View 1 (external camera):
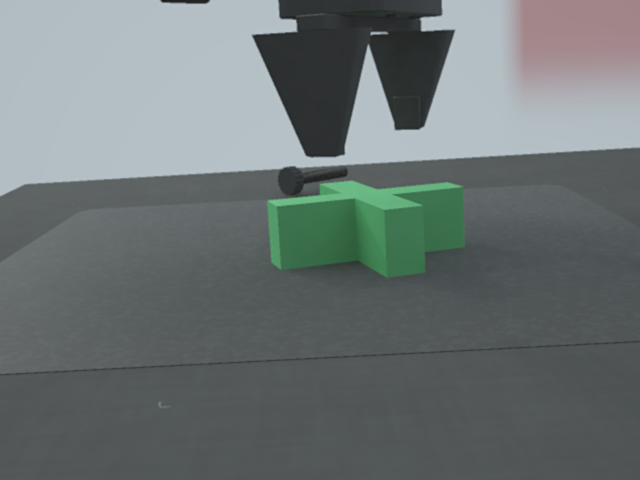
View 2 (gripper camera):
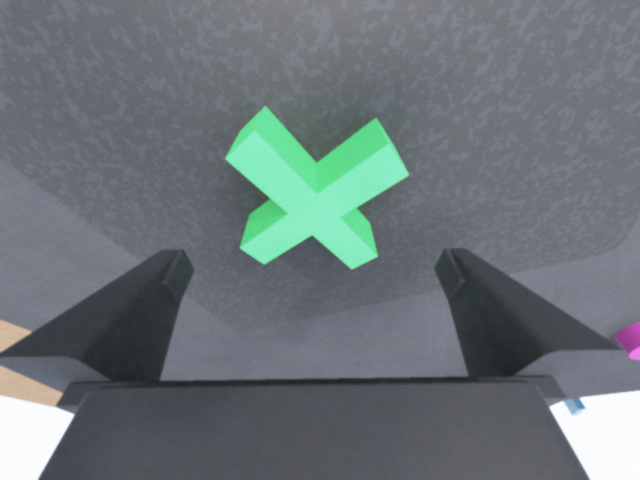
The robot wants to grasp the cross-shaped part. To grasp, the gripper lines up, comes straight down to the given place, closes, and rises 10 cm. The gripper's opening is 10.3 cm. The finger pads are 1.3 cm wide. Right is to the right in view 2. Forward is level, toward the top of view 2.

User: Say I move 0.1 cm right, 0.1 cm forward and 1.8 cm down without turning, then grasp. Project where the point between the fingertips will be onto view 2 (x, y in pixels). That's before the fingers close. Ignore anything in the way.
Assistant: (317, 227)

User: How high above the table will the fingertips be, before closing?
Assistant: 3.4 cm

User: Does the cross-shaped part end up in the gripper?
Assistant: No.

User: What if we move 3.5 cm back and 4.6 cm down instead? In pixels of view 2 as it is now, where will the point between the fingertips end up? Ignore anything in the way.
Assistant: (315, 242)

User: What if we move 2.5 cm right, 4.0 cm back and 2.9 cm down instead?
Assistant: (357, 266)

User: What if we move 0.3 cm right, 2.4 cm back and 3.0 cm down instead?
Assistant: (321, 248)

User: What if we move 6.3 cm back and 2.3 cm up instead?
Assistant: (317, 373)

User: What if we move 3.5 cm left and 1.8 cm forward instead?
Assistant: (219, 226)
